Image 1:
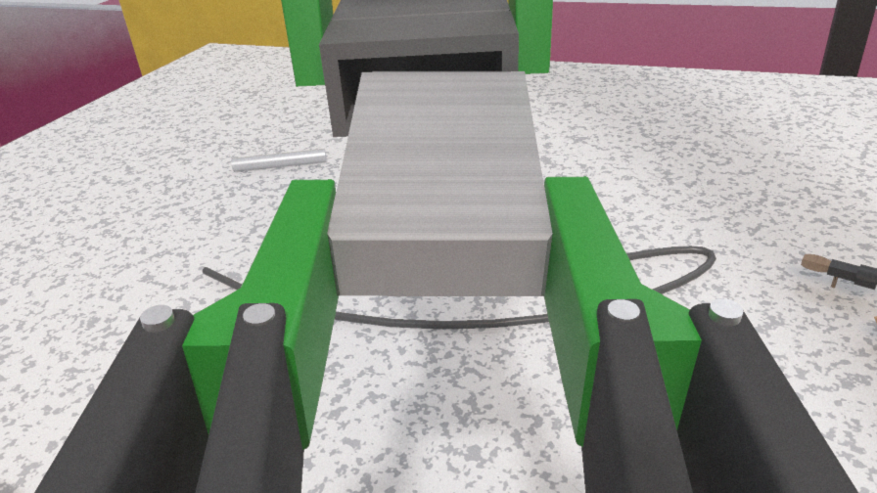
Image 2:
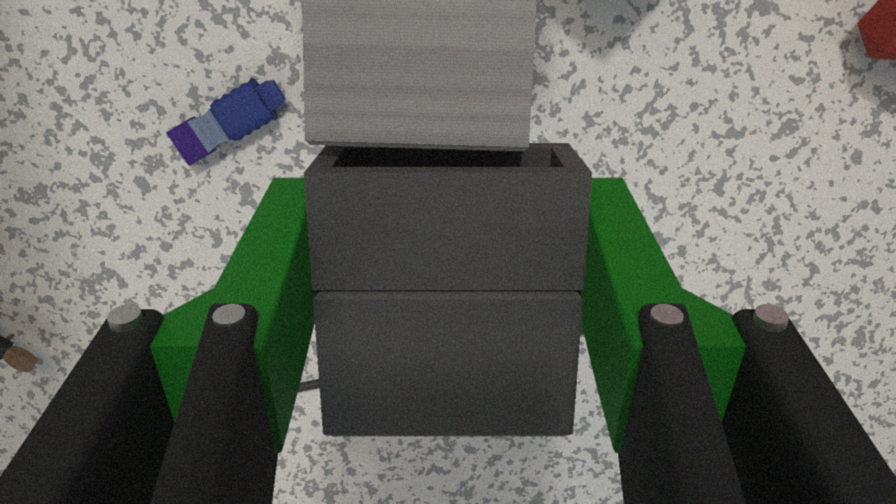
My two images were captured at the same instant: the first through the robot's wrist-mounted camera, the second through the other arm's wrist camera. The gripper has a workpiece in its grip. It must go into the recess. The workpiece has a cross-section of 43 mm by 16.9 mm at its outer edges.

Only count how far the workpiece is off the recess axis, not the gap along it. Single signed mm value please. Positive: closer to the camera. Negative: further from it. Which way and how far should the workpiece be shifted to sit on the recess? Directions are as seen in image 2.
3.1
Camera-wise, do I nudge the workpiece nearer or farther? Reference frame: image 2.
nearer
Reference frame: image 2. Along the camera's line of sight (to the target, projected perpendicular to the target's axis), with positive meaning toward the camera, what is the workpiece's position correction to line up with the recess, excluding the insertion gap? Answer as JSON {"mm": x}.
{"mm": 3.1}
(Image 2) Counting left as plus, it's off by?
5.7 mm
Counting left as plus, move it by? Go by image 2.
-5.7 mm
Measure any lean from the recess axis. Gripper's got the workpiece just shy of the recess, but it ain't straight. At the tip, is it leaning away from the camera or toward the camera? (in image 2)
Toward
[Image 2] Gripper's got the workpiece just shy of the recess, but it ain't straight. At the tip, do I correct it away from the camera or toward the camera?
Away
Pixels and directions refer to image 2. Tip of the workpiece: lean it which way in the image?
Right
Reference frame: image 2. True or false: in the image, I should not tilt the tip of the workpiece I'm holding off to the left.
True
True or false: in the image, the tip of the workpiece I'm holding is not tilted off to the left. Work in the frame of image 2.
False
